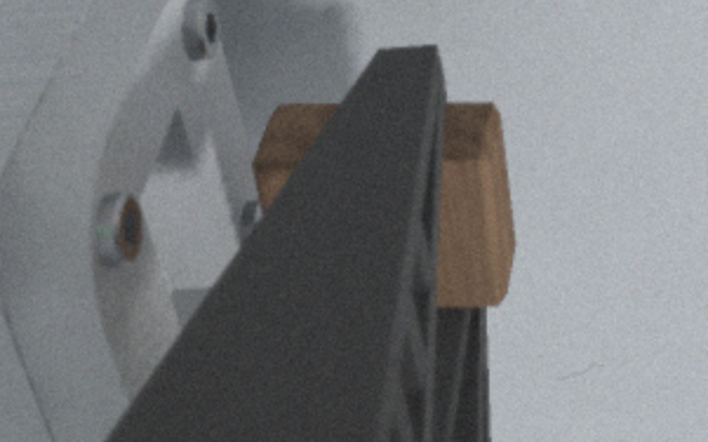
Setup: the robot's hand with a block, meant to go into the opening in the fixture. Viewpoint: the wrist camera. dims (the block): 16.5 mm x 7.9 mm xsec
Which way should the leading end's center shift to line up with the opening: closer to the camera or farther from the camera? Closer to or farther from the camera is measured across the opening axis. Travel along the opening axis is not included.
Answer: Closer
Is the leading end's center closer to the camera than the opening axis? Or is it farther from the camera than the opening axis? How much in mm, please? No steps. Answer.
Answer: Farther, 8 mm
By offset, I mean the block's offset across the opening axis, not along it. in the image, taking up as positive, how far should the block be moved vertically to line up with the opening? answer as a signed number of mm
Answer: -3 mm
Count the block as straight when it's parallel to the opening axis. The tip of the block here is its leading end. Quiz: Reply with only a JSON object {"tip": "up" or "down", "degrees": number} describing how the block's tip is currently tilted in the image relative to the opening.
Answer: {"tip": "up", "degrees": 4}
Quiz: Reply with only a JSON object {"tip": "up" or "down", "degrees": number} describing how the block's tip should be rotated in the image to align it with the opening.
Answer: {"tip": "down", "degrees": 4}
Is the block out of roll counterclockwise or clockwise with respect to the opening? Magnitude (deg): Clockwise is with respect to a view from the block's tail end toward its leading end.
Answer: Clockwise, 1°
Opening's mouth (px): (188, 246)
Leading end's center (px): (274, 206)
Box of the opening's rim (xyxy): [139, 104, 231, 387]
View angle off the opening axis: 71°
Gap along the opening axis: 5 mm
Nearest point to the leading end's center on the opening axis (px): (245, 241)
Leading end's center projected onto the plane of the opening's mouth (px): (220, 210)
